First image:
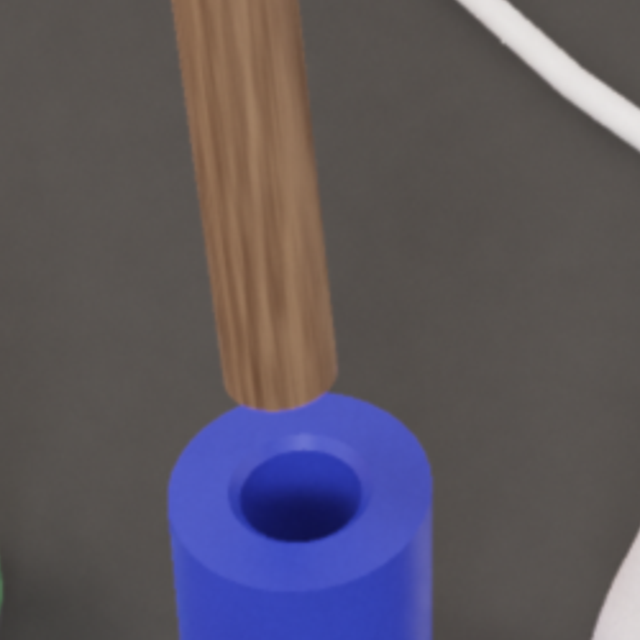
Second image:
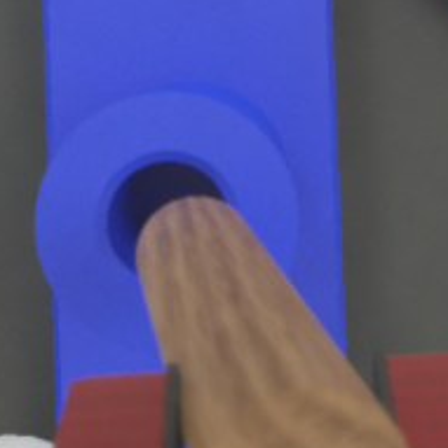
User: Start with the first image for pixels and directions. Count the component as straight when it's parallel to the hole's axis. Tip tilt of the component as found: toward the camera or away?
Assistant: As found, the tip is tilted 5.8° toward the camera.
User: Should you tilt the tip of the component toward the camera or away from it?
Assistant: away
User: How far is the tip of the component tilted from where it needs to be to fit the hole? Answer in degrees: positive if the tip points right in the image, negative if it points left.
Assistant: +3.1°
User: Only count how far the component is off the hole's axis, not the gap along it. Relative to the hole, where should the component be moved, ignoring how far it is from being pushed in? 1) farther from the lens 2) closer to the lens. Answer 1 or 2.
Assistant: 2
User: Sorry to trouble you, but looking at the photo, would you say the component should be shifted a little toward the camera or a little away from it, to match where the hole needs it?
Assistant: toward
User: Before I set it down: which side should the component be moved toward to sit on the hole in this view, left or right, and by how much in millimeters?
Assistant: Right, 1.5 millimeters
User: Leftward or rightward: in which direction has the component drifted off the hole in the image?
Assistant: Leftward
